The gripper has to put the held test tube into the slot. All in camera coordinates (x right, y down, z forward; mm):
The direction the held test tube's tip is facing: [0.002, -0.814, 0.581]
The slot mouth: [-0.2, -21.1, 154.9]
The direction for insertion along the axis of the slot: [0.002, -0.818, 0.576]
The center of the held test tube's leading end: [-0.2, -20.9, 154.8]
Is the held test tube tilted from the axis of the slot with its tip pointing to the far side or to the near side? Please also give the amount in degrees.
0°

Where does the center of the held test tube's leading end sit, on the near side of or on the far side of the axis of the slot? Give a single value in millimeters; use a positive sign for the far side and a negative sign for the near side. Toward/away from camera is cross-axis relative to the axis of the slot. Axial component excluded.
0.0

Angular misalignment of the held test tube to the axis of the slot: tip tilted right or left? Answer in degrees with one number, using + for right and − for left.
0

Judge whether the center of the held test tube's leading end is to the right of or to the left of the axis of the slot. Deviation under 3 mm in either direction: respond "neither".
neither
